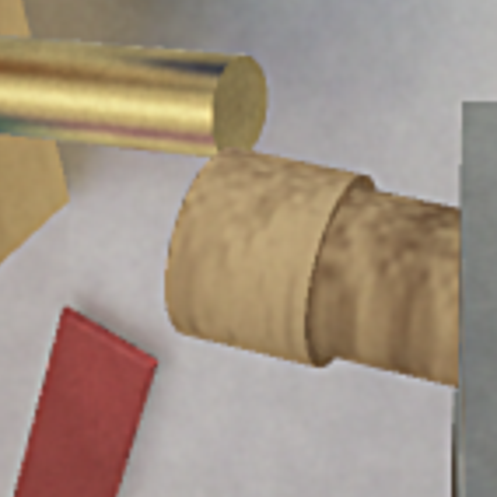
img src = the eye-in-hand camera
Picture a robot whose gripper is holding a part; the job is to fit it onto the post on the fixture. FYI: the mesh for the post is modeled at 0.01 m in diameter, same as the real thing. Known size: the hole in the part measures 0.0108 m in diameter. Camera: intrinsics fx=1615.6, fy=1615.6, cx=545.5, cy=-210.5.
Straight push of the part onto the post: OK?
Not yet. Swing the part's back end 5.0 degrees up in the image and 8.9 degrees closer to the camera, pivoting on its leading end. Shift the part 12 mm up in the image and 8 mm farther from the camera. Then push it straight on.
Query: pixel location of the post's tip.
[240, 107]
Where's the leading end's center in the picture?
[208, 239]
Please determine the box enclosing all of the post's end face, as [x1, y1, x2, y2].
[211, 55, 267, 160]
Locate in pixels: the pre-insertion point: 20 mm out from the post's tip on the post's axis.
[428, 126]
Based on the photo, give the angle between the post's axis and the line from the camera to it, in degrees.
58.4 degrees
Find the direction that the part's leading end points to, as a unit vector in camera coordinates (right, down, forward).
[-0.96, -0.14, 0.25]
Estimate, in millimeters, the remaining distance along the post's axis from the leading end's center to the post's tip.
4 mm
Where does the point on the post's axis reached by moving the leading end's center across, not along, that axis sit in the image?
[275, 111]
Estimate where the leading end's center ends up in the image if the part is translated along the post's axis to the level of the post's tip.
[171, 234]
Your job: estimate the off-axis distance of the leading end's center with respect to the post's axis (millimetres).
14 mm
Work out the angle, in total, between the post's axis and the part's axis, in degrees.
10.2 degrees
